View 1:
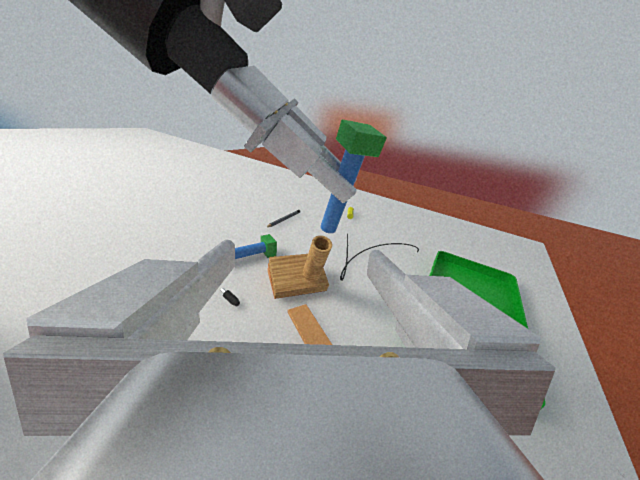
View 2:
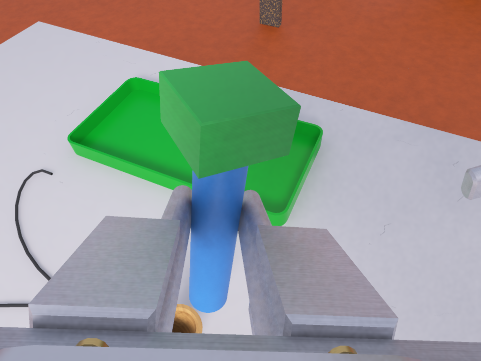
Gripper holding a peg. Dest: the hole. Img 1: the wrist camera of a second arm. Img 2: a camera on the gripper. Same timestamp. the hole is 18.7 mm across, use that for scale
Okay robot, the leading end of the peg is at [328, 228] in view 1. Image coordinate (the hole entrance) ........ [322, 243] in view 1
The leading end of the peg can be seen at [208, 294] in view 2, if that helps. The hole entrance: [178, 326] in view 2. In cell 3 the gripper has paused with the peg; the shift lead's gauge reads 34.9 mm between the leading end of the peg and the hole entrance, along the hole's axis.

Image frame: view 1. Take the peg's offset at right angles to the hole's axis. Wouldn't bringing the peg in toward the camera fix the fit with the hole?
No
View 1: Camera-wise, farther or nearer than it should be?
Nearer
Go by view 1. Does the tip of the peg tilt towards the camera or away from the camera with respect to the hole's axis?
towards
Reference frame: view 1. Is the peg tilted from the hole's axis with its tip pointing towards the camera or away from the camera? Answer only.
towards
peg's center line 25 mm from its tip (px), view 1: [335, 209]
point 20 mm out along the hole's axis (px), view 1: [326, 232]
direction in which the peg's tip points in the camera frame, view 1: [-0.25, 0.74, 0.62]
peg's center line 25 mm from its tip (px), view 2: [211, 262]
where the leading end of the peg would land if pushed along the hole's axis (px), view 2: [193, 328]
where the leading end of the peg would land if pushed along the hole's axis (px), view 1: [321, 248]
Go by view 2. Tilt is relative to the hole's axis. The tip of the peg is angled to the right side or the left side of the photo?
It is angled to the right side.
